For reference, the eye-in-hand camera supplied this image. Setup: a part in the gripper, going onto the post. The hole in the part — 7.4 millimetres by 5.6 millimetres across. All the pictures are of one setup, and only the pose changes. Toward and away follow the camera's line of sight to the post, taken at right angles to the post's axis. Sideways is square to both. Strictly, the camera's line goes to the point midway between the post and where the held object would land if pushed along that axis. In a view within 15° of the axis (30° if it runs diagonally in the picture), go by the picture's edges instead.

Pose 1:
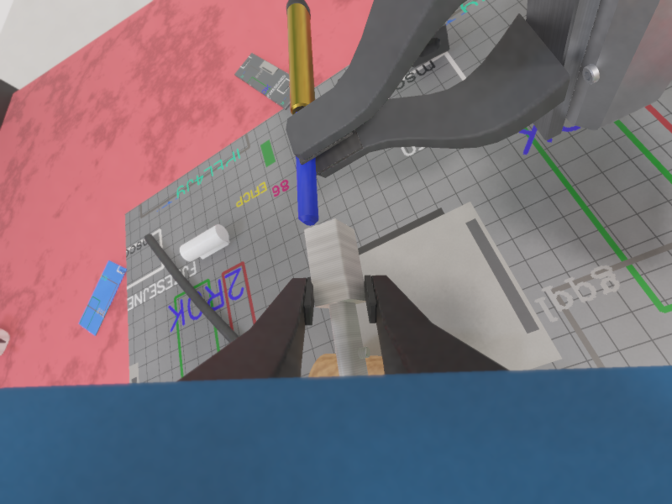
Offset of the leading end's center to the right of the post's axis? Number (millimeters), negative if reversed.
5.8
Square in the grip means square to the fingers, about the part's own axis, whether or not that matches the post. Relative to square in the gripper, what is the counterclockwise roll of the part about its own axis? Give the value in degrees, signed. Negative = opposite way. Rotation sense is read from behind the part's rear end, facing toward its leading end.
27
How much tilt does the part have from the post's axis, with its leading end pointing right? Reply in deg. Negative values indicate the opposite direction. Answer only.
-5
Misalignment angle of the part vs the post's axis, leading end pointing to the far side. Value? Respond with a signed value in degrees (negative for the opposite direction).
1
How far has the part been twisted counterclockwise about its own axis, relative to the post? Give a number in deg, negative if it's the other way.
3
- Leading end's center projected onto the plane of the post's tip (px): (329, 218)
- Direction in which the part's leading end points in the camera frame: [-0.16, -0.94, 0.29]
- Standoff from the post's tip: 3.2 mm

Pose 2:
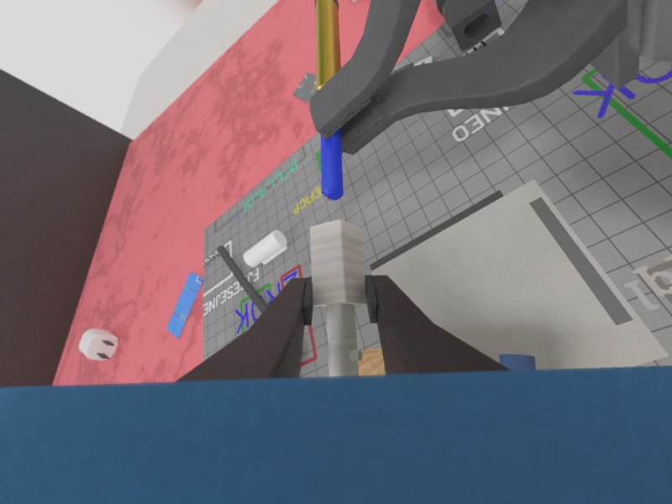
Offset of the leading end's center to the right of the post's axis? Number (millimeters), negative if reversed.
0.7
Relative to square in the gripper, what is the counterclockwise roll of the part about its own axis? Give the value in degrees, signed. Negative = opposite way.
31
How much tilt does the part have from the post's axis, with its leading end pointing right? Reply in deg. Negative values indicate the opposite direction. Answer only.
-1
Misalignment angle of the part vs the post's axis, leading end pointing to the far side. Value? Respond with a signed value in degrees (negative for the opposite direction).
-7
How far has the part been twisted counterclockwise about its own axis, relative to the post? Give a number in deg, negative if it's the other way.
-6
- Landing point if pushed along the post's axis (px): (335, 198)
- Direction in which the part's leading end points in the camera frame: [-0.05, -0.97, 0.24]
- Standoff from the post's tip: 9.1 mm

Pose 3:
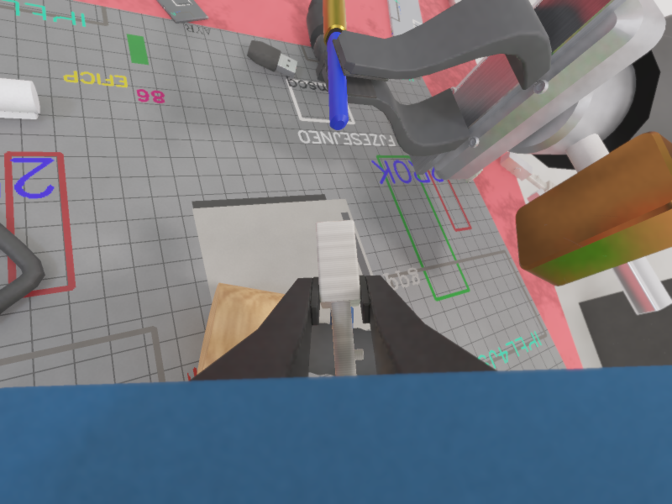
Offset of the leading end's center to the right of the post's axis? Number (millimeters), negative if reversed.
-2.3
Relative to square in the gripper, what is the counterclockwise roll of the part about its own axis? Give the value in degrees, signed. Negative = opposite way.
0
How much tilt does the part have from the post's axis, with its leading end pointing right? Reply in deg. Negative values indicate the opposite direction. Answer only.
-2
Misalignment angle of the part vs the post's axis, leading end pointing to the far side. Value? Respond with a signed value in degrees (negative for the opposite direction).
-3
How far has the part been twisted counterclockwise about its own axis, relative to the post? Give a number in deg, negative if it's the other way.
25
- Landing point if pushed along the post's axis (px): (331, 134)
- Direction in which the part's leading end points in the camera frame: [-0.07, -0.95, 0.30]
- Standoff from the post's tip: 32.7 mm

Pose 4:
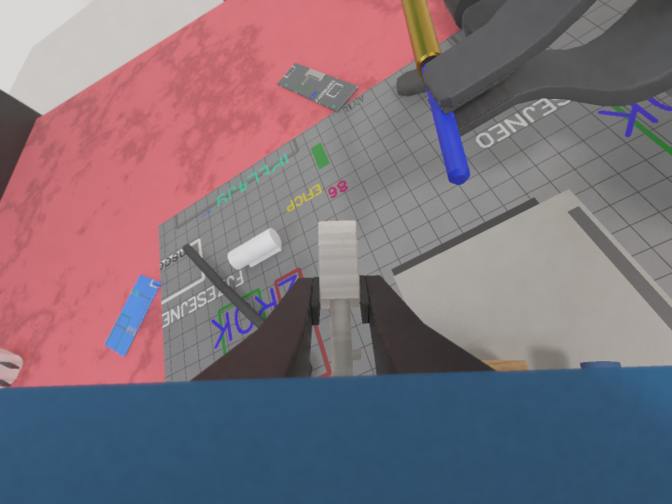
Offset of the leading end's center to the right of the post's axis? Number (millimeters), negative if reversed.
-32.7
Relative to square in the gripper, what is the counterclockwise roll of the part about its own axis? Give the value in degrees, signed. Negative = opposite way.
0
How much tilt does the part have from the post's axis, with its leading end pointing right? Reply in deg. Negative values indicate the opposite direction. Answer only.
3
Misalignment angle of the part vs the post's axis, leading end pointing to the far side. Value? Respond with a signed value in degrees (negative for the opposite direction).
-1
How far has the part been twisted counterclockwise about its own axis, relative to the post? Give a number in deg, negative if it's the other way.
-24
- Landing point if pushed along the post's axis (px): (336, 222)
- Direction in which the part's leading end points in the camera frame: [-0.03, -0.93, 0.35]
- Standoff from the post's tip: 2.3 mm

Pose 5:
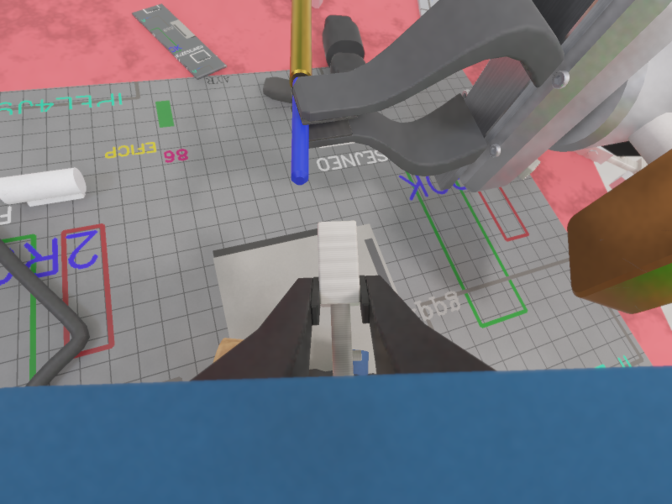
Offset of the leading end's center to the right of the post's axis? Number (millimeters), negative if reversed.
10.2
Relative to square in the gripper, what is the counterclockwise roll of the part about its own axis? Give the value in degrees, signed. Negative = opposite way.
0
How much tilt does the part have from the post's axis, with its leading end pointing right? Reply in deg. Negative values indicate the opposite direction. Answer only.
-1
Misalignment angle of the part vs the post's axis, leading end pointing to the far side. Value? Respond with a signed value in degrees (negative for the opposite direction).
-8
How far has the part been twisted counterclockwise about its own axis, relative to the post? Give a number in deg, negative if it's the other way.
9
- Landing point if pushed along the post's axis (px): (335, 183)
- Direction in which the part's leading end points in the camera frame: [-0.04, -0.97, 0.23]
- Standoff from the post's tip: 14.2 mm

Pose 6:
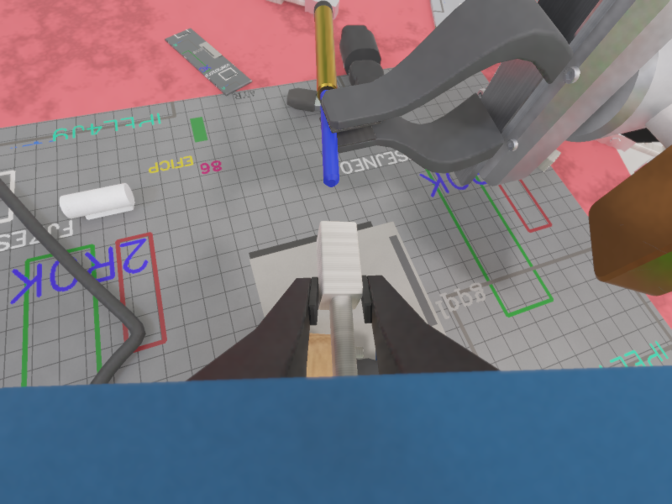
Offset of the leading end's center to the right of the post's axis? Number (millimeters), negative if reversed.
0.5
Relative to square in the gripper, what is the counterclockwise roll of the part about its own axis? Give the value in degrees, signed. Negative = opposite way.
-9
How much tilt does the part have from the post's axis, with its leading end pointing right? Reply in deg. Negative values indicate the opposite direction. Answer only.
-1
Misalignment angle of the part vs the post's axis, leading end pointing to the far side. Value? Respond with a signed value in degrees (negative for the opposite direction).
7
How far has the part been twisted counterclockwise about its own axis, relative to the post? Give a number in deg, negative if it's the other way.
-4
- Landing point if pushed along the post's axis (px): (332, 176)
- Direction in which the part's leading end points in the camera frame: [-0.06, -0.88, 0.48]
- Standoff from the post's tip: 18.9 mm

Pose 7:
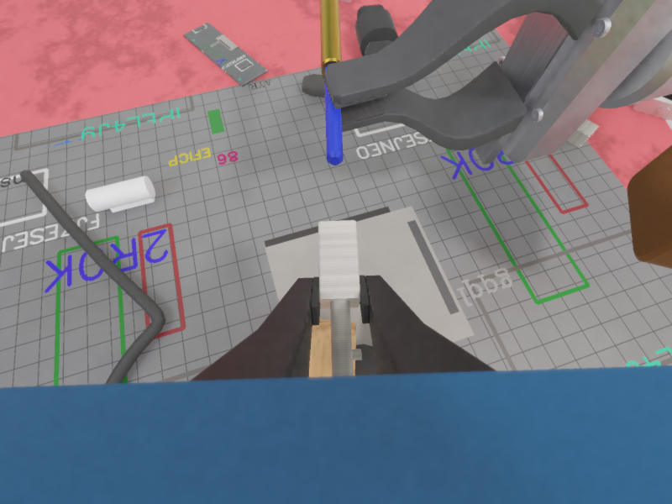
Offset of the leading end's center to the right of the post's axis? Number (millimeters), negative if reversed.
0.0
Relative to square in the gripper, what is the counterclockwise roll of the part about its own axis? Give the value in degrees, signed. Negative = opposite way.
0
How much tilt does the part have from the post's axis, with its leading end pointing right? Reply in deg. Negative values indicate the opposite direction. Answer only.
0
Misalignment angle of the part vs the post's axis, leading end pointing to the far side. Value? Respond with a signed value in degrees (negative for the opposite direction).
0
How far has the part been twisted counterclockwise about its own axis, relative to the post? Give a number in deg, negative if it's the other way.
0
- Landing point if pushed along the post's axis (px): (335, 161)
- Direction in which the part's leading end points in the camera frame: [-0.03, -0.93, 0.35]
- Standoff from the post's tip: 23.0 mm

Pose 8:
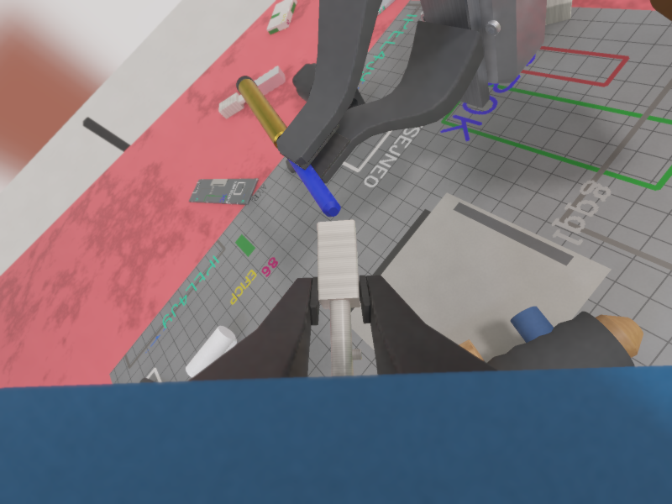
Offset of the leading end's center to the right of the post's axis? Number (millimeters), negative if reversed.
-1.9
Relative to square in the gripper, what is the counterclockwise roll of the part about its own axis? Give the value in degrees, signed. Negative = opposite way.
4
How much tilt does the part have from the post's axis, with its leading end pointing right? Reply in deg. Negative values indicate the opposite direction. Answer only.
29
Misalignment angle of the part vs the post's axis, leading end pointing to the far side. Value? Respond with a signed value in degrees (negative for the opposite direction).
-7
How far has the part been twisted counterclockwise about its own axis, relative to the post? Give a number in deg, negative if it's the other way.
-22
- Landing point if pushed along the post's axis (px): (328, 216)
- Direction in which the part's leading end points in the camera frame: [-0.03, -0.93, 0.35]
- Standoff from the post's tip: 5.8 mm
